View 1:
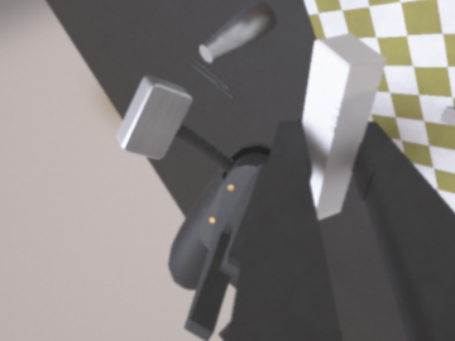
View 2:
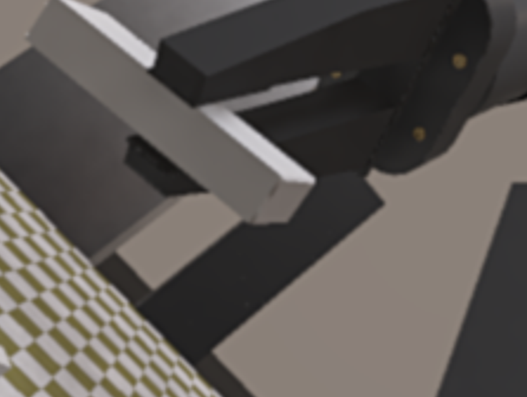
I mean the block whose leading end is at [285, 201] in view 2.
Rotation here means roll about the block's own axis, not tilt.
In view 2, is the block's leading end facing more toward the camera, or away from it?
toward
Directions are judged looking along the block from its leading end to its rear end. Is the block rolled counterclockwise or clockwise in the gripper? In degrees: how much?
23° clockwise
